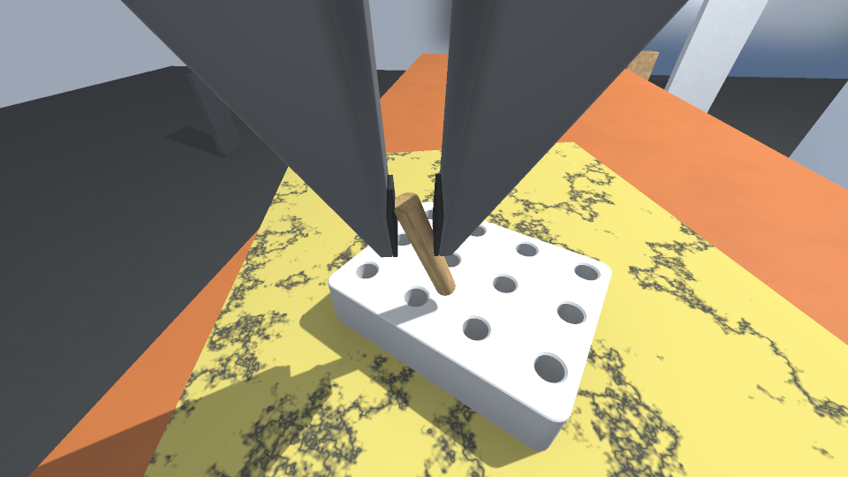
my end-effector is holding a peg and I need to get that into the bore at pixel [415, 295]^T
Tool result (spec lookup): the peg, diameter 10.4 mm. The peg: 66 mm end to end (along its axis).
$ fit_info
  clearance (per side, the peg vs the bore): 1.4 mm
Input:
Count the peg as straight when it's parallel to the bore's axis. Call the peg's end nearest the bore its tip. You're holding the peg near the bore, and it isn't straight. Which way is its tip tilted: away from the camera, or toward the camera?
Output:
away
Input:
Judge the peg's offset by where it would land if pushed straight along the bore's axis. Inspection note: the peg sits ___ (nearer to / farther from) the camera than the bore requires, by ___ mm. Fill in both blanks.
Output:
Nearer to, 3.3 mm
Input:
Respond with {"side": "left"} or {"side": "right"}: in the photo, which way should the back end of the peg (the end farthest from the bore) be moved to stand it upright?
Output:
{"side": "right"}
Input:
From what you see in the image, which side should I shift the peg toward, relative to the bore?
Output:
The left
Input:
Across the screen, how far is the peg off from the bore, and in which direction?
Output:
16.0 mm to the right
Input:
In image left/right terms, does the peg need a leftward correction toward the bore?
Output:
Yes
